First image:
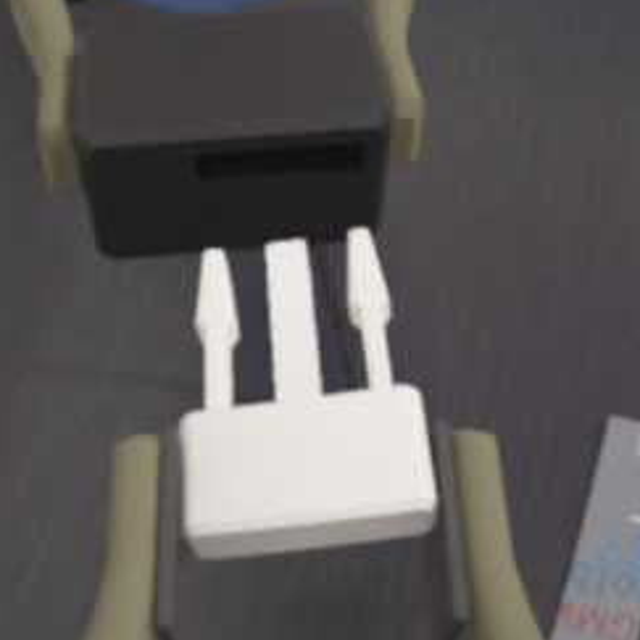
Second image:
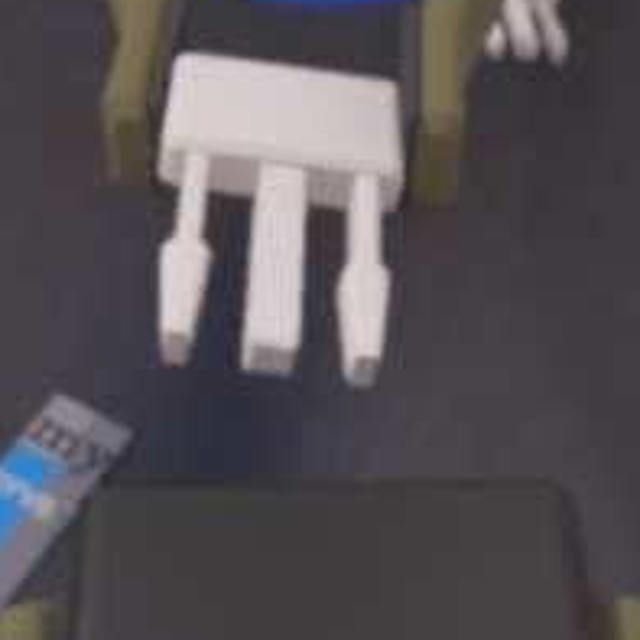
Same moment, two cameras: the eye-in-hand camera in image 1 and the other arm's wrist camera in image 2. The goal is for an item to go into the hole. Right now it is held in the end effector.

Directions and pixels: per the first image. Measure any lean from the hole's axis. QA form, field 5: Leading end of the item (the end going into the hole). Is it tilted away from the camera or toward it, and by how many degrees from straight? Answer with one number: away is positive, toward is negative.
2.7°
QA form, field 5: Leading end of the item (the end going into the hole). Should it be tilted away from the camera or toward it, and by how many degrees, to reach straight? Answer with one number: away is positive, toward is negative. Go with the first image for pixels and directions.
-2.7°
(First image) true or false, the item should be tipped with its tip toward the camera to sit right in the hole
true
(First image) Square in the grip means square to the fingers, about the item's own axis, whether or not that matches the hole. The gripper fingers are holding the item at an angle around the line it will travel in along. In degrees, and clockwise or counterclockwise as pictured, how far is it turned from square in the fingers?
8.6 degrees, counterclockwise
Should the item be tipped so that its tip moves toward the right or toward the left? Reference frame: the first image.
Its tip should move toward the left.
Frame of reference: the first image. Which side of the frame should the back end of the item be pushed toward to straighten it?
Right
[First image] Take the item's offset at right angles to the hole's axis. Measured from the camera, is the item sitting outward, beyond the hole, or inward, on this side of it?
Inward
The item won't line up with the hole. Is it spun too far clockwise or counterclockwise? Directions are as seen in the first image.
It's spun 8.4° too far counterclockwise.
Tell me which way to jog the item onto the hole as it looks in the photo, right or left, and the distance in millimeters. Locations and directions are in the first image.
Right, 1.1 millimeters
